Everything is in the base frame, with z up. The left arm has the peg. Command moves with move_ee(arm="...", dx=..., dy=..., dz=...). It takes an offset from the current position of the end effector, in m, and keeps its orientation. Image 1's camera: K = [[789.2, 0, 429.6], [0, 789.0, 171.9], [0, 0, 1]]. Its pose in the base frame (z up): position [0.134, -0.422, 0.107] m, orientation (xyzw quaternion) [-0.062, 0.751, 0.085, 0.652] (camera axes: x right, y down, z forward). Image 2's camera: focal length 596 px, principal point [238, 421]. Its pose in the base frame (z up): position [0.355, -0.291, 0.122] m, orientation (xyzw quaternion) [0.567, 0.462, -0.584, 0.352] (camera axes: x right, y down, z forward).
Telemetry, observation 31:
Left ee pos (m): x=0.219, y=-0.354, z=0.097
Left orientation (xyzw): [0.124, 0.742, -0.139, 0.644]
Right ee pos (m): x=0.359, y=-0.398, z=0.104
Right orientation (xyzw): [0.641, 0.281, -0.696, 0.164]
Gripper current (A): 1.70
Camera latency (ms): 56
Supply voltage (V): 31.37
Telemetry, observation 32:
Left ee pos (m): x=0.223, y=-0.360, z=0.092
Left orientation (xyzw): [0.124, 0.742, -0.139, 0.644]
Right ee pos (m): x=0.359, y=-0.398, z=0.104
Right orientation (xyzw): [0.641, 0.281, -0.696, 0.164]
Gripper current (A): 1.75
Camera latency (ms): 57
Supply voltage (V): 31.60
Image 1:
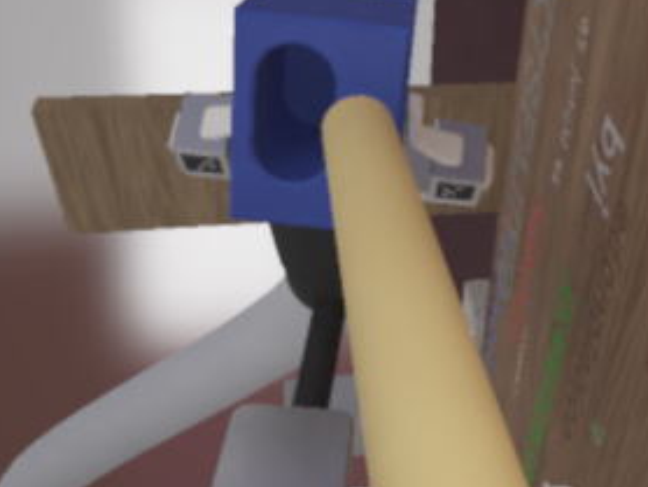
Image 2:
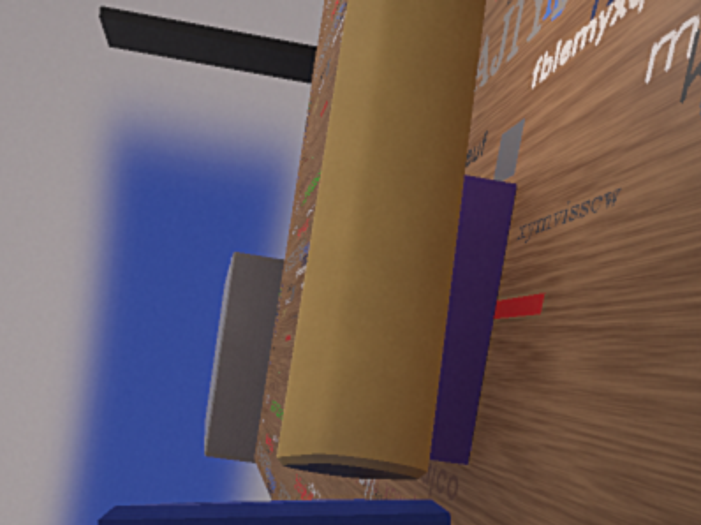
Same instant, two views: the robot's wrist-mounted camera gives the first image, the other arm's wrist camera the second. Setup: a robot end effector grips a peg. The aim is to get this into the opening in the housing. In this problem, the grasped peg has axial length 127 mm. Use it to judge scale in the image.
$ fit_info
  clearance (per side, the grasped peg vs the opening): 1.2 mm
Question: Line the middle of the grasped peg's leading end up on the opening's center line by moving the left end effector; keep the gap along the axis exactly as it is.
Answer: move_ee(arm="left", dx=0.001, dy=-0.010, dz=0.018)
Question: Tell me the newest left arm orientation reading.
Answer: [0.124, 0.742, -0.139, 0.644]
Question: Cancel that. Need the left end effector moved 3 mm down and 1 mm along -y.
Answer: move_ee(arm="left", dx=0.000, dy=-0.001, dz=-0.003)
